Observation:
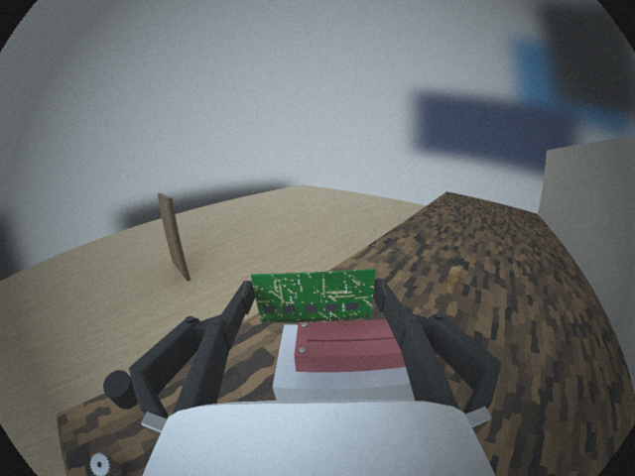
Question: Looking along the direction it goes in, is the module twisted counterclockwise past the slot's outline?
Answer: Yes.

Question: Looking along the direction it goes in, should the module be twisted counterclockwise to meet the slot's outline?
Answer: No.

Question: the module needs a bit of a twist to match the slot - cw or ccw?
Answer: cw

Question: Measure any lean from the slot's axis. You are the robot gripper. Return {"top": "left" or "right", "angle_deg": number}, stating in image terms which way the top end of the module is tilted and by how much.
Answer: {"top": "left", "angle_deg": 2.2}

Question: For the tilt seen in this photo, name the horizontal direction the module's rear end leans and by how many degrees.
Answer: Left, 2.2°

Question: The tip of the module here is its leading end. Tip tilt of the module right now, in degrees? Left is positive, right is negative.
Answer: -2.2°

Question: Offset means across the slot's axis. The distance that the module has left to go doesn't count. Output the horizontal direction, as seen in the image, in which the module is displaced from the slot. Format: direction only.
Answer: left

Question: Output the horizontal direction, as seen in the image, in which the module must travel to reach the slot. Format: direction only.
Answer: right

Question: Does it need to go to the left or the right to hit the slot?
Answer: right

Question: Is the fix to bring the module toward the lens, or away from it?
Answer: Away from the lens, 4.6 mm.

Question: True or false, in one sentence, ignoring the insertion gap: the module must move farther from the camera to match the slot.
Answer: True, it must move farther from the camera.

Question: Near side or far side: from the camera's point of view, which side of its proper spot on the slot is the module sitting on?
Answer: Near side
